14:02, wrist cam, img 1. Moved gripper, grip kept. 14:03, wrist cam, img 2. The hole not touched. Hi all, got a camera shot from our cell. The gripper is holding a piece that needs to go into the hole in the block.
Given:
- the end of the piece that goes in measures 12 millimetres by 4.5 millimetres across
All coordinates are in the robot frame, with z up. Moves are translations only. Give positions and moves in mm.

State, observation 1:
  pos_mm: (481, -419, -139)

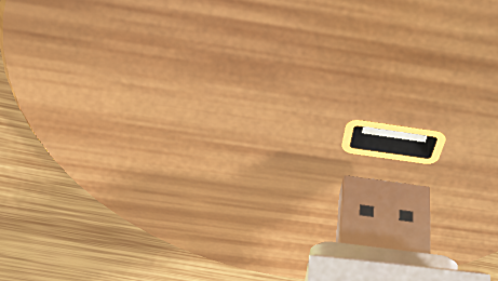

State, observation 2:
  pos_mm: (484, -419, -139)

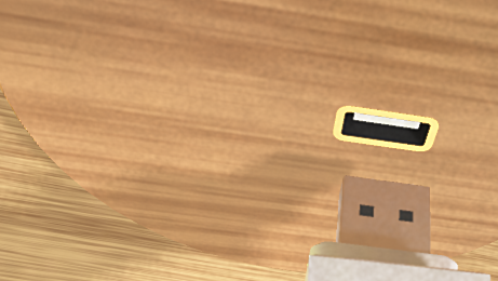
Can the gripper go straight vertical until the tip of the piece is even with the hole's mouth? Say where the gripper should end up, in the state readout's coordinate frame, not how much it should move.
(484, -419, -150)
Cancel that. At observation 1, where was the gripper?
(481, -419, -139)
